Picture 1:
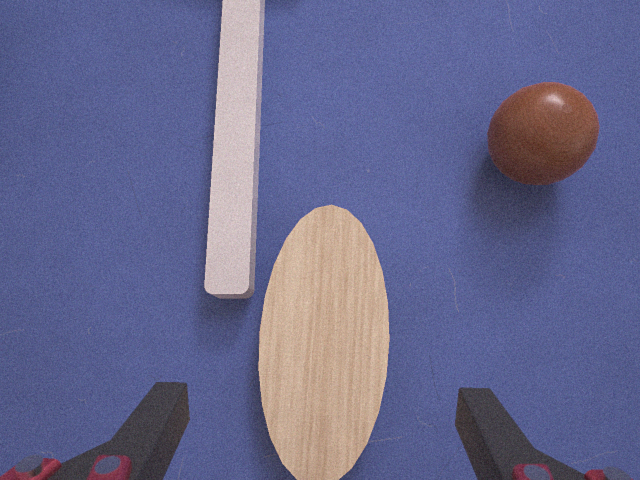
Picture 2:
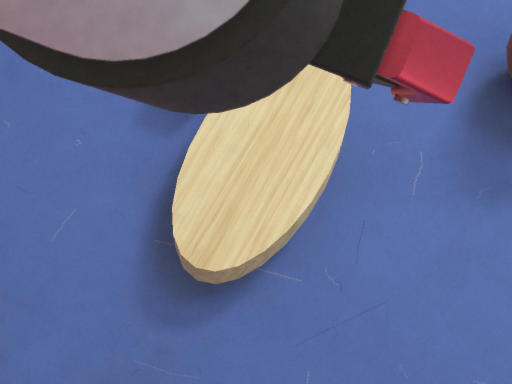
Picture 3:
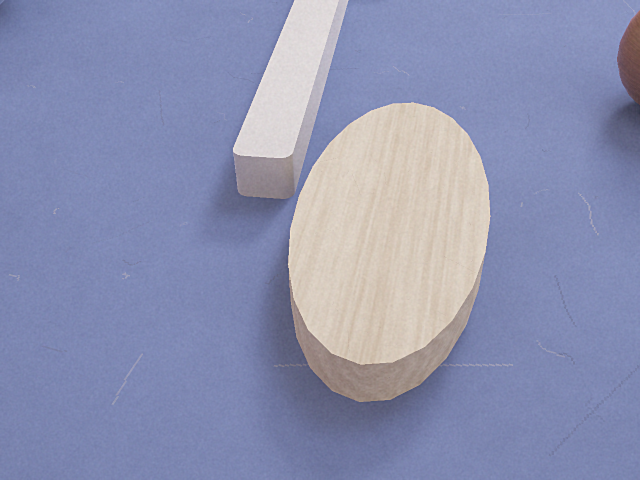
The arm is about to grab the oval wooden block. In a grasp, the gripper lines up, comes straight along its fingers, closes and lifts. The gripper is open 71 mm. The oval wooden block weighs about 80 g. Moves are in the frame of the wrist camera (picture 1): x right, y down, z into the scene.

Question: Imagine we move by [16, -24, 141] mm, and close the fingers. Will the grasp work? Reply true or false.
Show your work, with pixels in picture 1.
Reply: Open fingertips: [287, 272] and [409, 274]
Their height above the table: -1 mm
Way in: a finger hits the oval wooden block at [282, 297].
Answer: false
